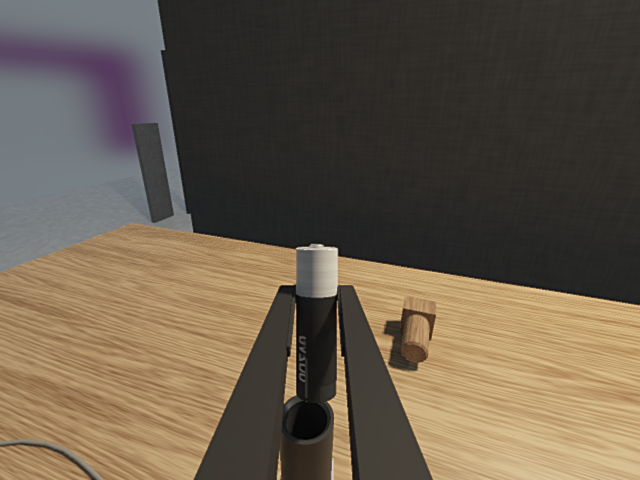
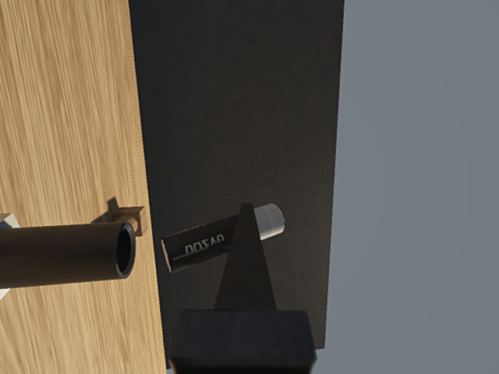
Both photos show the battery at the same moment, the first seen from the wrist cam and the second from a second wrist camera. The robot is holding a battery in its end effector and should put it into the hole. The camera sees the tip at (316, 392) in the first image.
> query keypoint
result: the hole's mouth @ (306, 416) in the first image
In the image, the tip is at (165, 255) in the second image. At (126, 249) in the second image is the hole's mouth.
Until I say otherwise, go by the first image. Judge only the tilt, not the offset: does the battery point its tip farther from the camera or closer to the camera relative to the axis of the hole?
Closer

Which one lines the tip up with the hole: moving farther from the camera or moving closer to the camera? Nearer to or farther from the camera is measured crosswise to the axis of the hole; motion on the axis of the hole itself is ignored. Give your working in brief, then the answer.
The first image: tip at (316, 392), hole at (306, 416)
The second image: tip at (165, 255), hole at (126, 249)
Let g be the gap along the axis, d the offset away from the first image's camera, and s the offset to the right in the first image
s ≈ 4.5 mm
In the first image it looks 9.3 mm out along the axis: 0.61 g + 0.8 d - 0.02 s = 9.3
In the second image it looks 17.3 mm out along the axis: 0.94 g + 0.24 d + 0.23 s = 17.3
Solving: g = 17.8 mm, d = -1.8 mm
So: Farther
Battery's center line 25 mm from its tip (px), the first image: (316, 337)
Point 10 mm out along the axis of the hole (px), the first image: (306, 401)
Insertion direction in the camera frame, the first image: [-0.02, 0.92, 0.39]
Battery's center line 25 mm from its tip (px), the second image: (213, 239)
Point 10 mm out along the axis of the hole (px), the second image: (148, 247)
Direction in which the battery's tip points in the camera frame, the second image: [-0.88, 0.23, -0.42]
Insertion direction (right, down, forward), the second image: [-0.99, 0.04, -0.13]
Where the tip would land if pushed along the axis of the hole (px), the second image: (128, 258)
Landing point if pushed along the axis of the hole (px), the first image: (315, 419)
